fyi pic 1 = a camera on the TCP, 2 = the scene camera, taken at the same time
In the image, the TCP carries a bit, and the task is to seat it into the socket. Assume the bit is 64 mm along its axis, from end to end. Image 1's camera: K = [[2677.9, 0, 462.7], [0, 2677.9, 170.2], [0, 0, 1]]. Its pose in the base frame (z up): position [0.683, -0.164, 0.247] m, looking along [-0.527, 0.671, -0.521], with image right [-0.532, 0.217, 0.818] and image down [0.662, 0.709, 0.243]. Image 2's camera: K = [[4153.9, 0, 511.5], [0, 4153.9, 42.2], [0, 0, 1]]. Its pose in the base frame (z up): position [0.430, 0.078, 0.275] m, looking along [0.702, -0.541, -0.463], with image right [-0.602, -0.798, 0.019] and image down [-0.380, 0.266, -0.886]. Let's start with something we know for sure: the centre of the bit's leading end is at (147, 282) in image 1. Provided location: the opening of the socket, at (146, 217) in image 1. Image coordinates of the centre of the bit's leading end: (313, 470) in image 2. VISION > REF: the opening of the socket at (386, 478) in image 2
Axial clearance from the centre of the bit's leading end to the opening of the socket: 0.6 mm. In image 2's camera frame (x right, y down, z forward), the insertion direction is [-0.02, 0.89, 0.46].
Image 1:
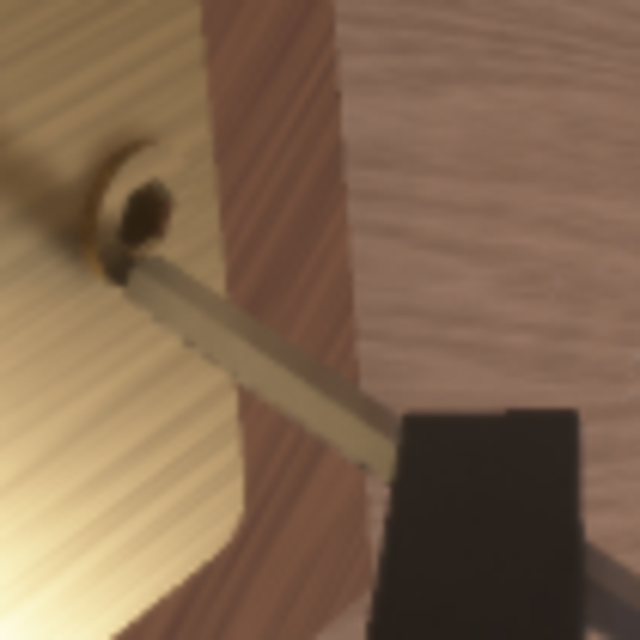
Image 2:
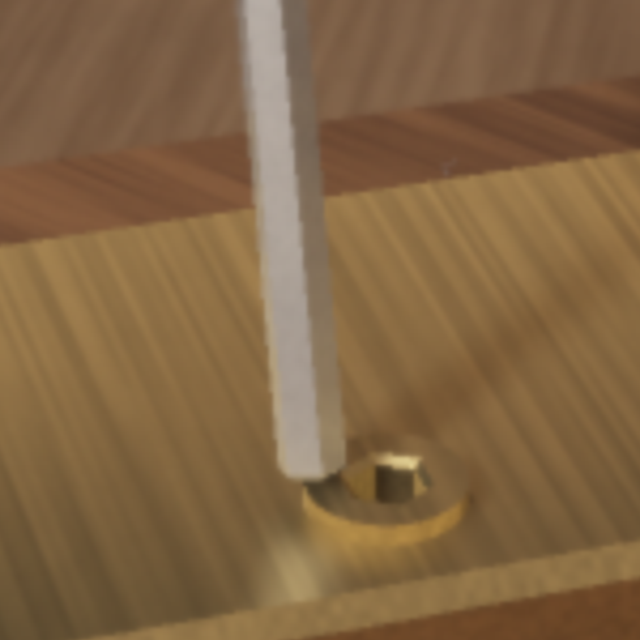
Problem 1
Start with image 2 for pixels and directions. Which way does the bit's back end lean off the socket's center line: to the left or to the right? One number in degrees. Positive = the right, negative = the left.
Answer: -5

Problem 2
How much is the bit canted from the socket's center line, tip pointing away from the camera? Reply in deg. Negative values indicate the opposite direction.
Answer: -15

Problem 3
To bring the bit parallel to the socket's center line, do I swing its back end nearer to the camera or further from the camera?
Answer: nearer

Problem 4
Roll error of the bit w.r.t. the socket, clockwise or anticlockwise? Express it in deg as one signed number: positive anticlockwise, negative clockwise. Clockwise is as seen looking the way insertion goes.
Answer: 0

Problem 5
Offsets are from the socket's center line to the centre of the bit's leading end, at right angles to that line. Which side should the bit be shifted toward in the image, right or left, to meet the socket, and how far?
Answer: Right, 4.4 mm

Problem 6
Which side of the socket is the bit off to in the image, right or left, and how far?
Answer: Left, 4.4 mm
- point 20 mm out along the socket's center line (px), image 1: (382, 296)
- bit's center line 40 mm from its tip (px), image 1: (527, 543)
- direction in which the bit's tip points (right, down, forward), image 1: [-0.63, -0.35, 0.69]
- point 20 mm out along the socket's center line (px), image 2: (388, 190)
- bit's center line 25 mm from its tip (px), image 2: (277, 66)
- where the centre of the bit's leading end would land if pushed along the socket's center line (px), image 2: (313, 479)
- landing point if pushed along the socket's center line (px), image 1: (140, 279)

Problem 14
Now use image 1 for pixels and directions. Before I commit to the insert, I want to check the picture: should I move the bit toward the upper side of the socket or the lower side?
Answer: Move it toward the upper side in the picture.

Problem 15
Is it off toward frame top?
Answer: No
